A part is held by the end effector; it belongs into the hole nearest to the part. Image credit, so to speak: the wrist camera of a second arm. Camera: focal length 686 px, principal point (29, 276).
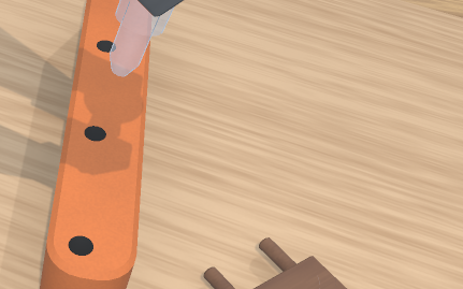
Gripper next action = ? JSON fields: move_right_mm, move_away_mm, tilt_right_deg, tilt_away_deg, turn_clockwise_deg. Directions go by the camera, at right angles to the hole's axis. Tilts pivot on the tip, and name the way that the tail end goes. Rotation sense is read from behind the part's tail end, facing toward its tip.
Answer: {"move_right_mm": -0.1, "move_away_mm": 3.0, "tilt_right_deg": -9, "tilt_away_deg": -7, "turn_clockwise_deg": 0}
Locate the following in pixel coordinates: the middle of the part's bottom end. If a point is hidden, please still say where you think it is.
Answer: (119, 71)
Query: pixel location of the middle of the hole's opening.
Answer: (80, 245)
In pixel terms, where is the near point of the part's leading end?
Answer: (118, 75)
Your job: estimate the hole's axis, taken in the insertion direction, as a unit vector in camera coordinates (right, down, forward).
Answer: [-0.07, 0.58, 0.81]
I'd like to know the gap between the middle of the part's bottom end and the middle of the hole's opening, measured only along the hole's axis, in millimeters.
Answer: 58 mm
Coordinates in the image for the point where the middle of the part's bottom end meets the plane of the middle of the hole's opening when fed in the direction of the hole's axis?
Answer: (79, 254)
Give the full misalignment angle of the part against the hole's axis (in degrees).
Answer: 11.1 degrees
